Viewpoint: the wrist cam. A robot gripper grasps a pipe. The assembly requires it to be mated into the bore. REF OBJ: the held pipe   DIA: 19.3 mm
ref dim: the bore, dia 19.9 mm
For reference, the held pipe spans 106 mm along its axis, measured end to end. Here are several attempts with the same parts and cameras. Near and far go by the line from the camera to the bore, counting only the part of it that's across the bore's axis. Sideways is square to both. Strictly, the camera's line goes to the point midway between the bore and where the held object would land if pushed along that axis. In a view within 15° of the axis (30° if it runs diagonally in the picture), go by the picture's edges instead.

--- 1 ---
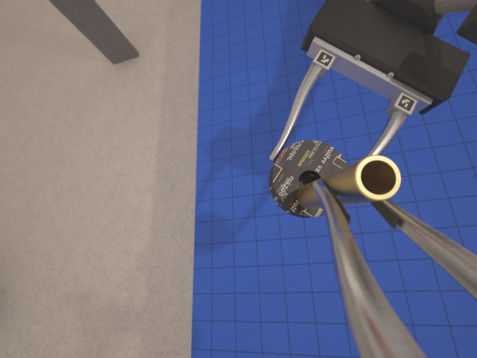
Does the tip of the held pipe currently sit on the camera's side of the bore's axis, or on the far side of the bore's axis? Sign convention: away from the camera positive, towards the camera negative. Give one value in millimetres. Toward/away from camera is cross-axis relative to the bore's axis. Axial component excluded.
-8.8
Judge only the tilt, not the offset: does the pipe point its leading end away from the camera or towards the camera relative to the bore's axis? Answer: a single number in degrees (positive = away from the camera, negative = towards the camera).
1
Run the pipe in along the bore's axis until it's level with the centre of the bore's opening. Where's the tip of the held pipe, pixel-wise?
(306, 197)
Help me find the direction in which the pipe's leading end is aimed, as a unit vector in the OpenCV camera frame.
[0.01, 0.14, 0.99]
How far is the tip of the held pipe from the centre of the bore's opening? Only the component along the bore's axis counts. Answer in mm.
Can't tell exactly from this far: about 2 to 27 mm. A closer look would settle it.

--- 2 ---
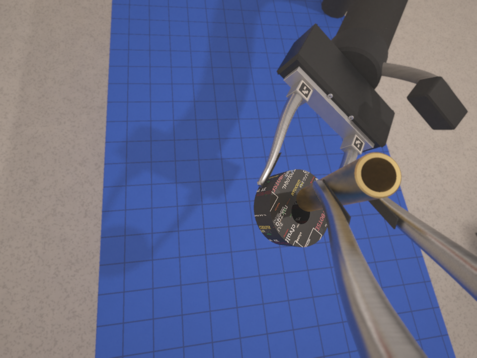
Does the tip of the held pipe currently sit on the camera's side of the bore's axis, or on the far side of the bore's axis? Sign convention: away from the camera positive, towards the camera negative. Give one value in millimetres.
-1.5
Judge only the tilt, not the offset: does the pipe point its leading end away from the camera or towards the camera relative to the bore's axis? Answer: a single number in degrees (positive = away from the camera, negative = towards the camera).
27
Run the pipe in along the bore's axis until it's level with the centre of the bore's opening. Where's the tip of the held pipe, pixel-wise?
(298, 200)
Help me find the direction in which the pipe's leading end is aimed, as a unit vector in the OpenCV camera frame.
[0.00, 0.17, 0.99]
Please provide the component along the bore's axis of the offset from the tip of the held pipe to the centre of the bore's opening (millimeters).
12.4 mm

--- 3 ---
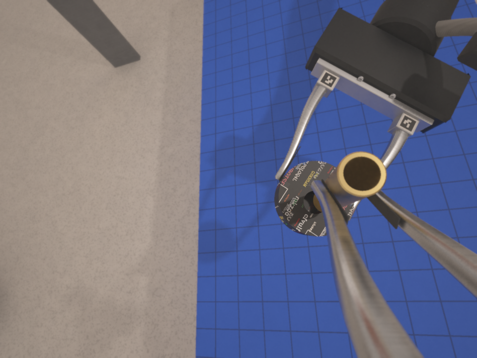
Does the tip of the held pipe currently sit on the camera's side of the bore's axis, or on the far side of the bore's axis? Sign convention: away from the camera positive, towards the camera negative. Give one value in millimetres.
3.0
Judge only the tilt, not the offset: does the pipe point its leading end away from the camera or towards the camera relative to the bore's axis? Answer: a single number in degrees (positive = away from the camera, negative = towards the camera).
10
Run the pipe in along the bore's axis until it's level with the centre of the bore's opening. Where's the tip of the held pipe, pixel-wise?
(318, 202)
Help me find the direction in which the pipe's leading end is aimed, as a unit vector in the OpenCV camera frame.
[0.19, 0.18, 0.97]
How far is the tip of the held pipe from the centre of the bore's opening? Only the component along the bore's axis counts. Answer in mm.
Can't tell exactly from this far: about 13 to 39 mm. A closer look would settle it.

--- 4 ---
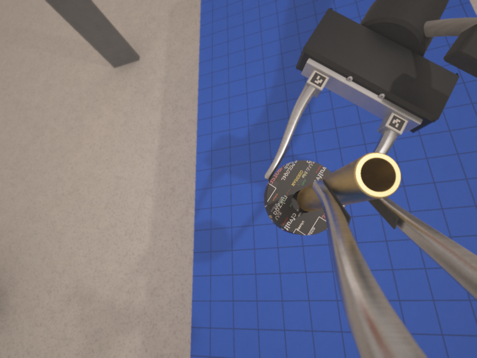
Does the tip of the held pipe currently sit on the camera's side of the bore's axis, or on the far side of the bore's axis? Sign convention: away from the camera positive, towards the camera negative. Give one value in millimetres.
0.0
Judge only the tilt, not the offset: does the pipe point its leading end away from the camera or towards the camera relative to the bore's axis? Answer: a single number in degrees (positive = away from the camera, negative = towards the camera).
0
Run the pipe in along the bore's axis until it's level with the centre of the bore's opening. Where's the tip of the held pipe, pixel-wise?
(303, 201)
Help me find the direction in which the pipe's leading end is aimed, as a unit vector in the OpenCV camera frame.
[0.01, 0.17, 0.99]
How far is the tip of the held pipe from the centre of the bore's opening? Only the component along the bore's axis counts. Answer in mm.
Can't tell exactly from this far: about 14 to 39 mm. A closer look would settle it.

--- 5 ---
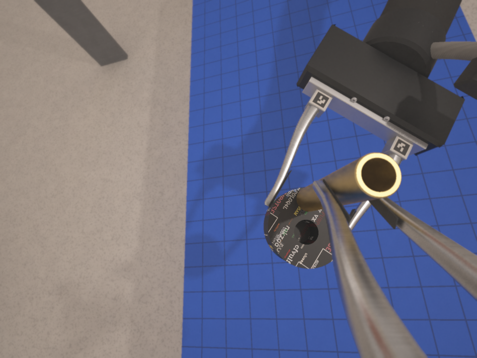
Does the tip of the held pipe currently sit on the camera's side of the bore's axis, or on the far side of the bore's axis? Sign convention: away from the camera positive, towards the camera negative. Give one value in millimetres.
3.0
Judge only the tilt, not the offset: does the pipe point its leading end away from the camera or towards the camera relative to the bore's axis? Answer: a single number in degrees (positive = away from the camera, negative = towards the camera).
2
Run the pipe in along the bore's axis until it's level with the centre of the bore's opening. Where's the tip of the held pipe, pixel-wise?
(305, 200)
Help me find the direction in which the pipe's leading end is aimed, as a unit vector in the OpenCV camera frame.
[0.00, 0.17, 0.99]
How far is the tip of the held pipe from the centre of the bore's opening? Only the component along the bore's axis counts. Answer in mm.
Can't tell exactly from this far: about 4 to 28 mm. A closer look would settle it.

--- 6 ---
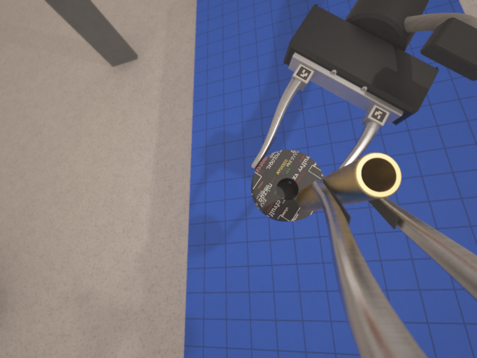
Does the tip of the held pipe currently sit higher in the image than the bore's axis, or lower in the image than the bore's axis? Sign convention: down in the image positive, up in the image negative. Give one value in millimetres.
11.8
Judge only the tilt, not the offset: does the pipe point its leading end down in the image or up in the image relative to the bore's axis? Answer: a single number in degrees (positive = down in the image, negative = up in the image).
0
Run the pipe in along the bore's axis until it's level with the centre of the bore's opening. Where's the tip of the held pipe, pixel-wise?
(300, 202)
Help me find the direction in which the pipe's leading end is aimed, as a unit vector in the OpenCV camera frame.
[0.00, 0.17, 0.99]
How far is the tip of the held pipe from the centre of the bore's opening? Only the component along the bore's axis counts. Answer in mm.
Can't tell exactly when looking along the axis: about 22 to 48 mm. A look from the side would settle it.

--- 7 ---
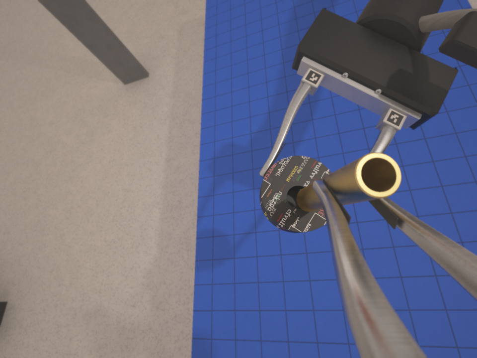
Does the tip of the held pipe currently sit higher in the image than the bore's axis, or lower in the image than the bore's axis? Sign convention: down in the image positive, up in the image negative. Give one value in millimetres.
3.4
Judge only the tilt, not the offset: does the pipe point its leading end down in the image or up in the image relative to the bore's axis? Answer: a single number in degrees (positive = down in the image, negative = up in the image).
-3
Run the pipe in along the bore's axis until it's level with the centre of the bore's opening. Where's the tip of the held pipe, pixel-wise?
(305, 201)
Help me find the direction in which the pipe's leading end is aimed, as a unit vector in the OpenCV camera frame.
[0.00, 0.17, 0.99]
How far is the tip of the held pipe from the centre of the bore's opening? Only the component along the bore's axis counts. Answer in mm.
Can't tell exactly when looking along the axis: about 6 to 31 mm. A look from the side would settle it.

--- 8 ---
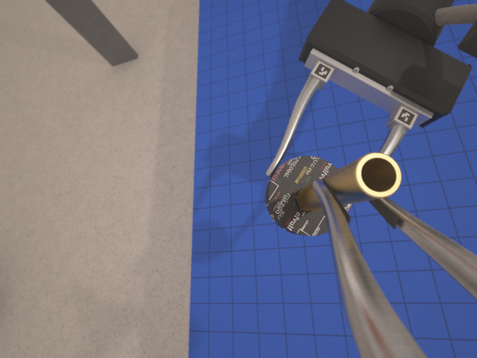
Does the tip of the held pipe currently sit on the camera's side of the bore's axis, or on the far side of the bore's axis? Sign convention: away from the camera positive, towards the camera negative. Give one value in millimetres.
0.0
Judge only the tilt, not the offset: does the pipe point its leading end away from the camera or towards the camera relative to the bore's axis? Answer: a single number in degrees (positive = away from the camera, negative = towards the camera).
0
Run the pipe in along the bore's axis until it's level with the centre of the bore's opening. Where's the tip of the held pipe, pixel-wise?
(307, 199)
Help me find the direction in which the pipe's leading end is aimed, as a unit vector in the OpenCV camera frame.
[0.00, 0.17, 0.99]
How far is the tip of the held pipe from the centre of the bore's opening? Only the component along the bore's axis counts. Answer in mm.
Can't tell exactly from this far: about 0 to 23 mm. A closer look would settle it.
